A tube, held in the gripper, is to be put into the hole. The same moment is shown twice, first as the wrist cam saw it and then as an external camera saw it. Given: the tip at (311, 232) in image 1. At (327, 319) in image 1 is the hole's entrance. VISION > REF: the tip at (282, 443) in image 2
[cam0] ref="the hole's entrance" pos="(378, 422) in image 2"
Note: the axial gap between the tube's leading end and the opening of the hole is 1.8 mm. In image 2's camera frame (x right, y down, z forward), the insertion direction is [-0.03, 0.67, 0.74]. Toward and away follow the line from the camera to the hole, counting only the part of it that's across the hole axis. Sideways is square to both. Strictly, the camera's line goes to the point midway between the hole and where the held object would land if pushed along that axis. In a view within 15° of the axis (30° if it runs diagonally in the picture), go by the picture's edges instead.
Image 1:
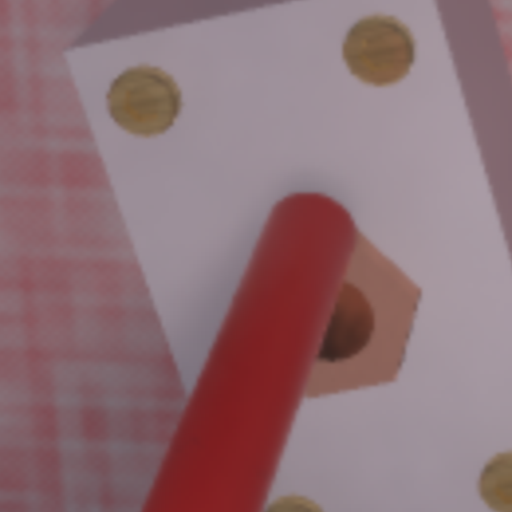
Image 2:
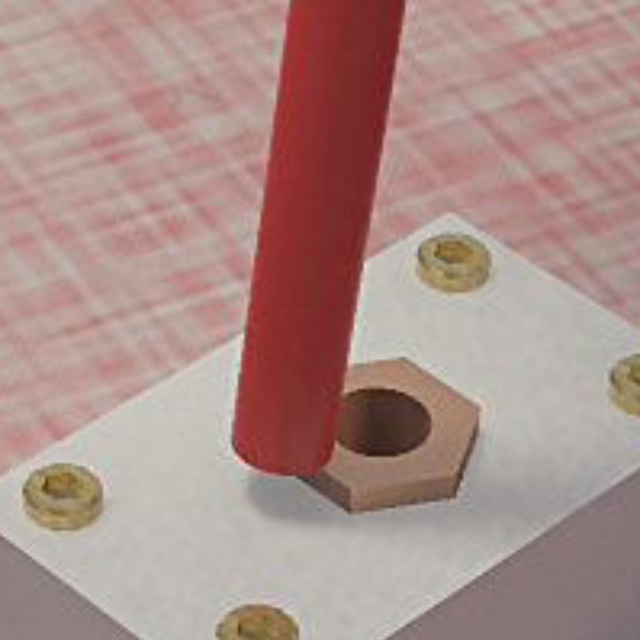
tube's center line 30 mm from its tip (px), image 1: (235, 426)
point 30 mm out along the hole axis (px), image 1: (246, 482)
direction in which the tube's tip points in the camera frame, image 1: [-0.01, -0.47, 0.88]
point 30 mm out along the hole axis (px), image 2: (402, 82)
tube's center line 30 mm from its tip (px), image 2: (335, 83)
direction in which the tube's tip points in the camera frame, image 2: [-0.12, 0.72, 0.68]
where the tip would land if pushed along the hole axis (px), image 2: (281, 462)
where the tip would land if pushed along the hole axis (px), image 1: (315, 224)

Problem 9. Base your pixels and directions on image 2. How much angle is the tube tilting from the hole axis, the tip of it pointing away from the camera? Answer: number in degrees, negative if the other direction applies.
-4.3

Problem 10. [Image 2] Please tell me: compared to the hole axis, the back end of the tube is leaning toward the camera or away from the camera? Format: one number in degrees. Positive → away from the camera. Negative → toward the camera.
+4.3

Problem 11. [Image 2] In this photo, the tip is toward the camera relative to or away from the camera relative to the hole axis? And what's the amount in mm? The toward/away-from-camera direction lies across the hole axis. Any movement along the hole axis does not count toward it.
toward, 5.2 mm

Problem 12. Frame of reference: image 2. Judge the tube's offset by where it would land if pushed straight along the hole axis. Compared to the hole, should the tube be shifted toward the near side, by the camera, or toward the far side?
Toward the far side, 5.2 mm.

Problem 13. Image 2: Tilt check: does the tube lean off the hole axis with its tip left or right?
left

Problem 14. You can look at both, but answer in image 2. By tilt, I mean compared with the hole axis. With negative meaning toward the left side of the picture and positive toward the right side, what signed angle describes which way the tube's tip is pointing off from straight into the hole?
-4.8°
